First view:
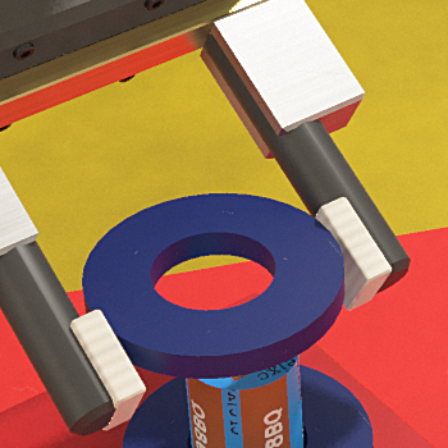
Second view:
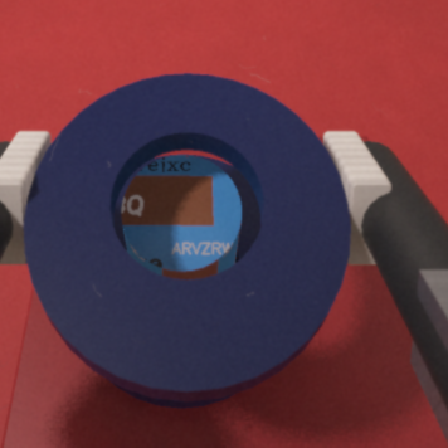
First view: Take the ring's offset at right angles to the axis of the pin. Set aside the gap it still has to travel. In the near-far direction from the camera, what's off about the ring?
It's too far from the camera.
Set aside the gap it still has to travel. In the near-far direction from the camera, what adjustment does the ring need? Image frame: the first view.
Move it nearer the camera.
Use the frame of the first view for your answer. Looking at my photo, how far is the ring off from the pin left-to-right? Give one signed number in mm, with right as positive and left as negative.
-4.8 mm
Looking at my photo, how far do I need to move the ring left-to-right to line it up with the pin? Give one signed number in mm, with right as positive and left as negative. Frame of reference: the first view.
+4.8 mm
